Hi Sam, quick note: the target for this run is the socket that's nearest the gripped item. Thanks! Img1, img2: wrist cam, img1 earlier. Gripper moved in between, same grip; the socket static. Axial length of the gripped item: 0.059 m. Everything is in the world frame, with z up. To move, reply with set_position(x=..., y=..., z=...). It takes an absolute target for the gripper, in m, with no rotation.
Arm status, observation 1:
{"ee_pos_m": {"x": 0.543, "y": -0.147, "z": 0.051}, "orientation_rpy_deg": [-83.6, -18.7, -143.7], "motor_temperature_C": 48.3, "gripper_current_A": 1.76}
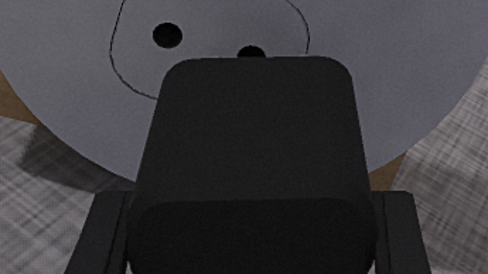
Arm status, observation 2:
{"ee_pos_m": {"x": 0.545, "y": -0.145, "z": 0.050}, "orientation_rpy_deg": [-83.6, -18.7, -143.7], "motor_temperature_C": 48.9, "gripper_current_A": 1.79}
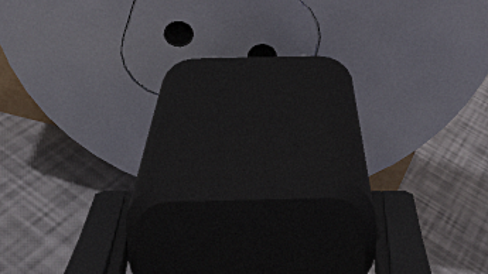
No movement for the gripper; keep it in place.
set_position(x=0.545, y=-0.145, z=0.050)

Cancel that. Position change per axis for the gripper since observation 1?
{"x": 0.002, "y": 0.002, "z": -0.001}
